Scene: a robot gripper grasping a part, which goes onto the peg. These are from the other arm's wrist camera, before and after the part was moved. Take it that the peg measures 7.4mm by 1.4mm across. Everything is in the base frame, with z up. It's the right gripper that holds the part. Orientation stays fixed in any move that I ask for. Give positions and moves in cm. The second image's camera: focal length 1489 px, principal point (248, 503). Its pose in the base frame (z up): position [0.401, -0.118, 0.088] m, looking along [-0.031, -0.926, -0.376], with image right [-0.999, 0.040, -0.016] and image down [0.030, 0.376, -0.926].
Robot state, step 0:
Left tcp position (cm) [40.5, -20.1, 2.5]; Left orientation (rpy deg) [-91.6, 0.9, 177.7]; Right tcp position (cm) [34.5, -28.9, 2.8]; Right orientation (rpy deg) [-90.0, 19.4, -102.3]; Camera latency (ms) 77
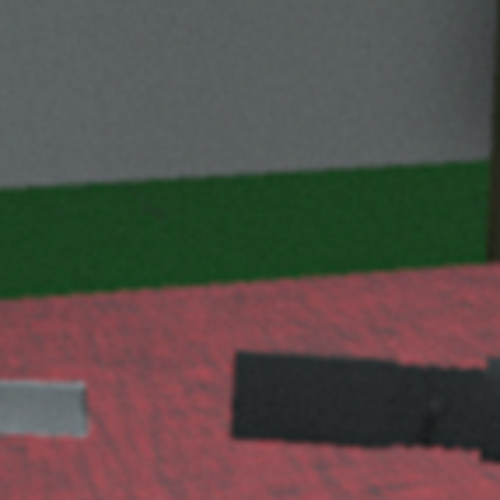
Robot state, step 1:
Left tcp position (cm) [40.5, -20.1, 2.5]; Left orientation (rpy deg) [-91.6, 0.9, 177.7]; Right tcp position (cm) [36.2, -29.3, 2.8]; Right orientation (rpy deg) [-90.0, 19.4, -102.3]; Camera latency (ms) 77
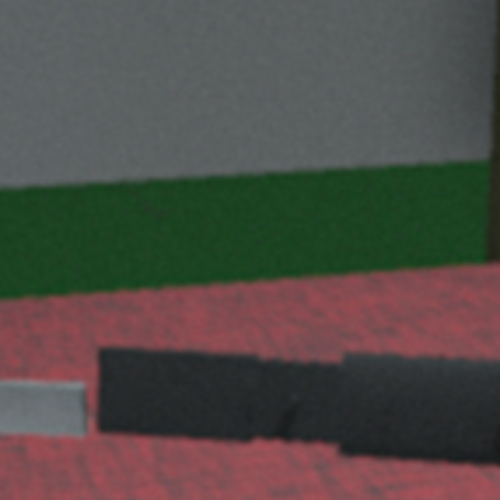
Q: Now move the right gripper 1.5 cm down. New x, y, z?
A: [36.2, -29.3, 1.3]

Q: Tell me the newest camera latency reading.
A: 77 ms
